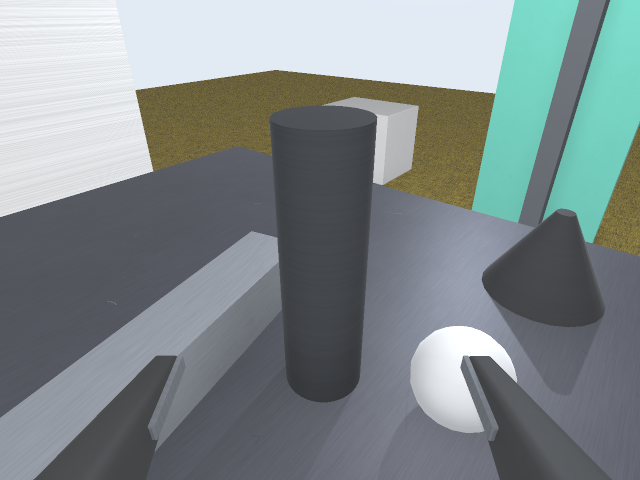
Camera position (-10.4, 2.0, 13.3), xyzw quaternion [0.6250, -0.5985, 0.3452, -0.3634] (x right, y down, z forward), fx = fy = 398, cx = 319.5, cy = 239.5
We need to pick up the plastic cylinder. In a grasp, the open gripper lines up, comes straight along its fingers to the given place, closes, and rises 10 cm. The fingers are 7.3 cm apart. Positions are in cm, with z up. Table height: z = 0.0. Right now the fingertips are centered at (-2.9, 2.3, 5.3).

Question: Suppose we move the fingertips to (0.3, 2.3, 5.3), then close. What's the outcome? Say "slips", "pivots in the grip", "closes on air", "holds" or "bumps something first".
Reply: slips
